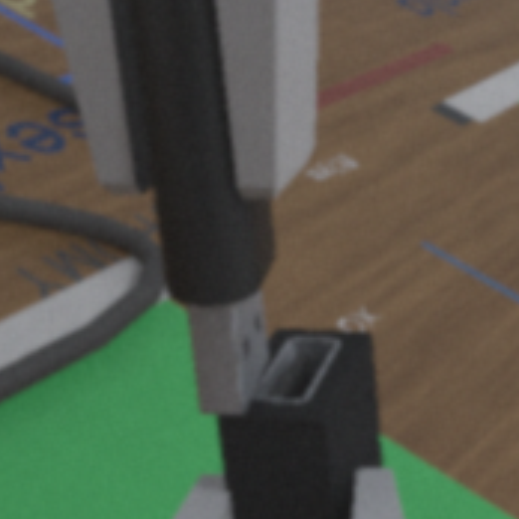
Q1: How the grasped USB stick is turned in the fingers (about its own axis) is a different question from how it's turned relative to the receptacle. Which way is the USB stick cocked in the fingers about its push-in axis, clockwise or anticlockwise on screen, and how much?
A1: anticlockwise, 7.0°
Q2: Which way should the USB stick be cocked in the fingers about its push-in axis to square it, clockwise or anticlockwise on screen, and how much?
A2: clockwise, 7.0°
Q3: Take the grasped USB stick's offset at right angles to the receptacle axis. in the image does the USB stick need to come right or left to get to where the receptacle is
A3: right
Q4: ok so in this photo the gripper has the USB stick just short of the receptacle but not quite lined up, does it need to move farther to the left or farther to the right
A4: farther to the right
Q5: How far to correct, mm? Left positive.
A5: -6.4 mm
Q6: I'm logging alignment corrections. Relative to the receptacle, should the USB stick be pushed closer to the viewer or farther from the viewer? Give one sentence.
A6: It should be pushed farther from the viewer.
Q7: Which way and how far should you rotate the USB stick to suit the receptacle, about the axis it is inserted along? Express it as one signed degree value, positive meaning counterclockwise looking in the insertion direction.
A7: -7.0°
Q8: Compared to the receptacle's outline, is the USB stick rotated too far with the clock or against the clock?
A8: against
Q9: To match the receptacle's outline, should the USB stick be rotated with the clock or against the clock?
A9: with
